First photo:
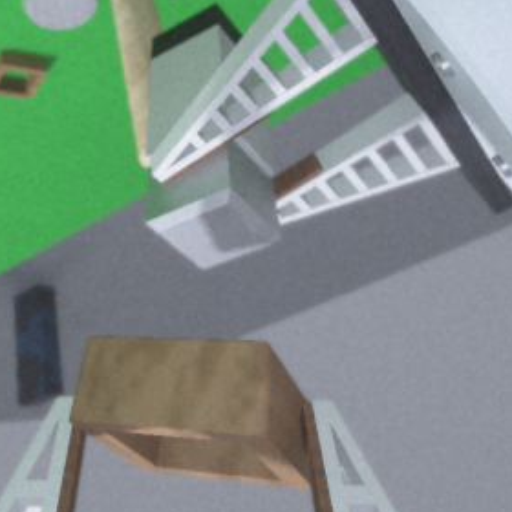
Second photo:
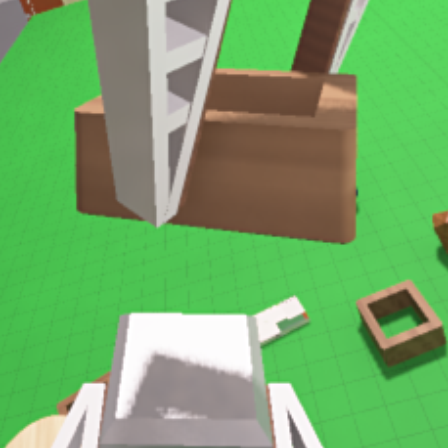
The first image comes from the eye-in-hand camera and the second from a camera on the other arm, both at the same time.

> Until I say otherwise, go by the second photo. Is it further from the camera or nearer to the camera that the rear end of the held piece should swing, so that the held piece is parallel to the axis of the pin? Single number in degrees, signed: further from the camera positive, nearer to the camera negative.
-10
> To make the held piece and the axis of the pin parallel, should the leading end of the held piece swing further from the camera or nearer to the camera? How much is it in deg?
10 deg further
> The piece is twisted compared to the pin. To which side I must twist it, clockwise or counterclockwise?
Counterclockwise
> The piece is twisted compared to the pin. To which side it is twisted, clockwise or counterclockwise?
Clockwise
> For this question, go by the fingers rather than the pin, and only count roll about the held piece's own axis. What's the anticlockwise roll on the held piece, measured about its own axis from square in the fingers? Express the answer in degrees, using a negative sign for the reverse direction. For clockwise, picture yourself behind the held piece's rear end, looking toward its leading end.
19
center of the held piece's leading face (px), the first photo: (203, 372)
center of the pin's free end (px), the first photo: (214, 238)
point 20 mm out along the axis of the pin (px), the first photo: (219, 331)
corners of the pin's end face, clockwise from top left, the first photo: (157, 232), (227, 203), (271, 244), (203, 269)
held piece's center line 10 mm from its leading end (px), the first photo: (196, 440)
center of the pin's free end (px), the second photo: (187, 361)
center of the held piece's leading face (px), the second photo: (233, 179)
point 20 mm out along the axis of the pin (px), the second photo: (187, 240)
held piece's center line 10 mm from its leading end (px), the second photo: (232, 105)
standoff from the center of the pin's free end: 29.3 mm
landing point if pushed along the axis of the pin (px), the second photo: (228, 361)
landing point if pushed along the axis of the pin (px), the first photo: (199, 225)
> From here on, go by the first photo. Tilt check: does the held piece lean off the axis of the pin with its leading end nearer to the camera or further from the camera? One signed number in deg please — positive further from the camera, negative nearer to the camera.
-6
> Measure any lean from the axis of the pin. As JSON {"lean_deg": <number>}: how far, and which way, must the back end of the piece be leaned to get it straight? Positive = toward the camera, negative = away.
{"lean_deg": 6}
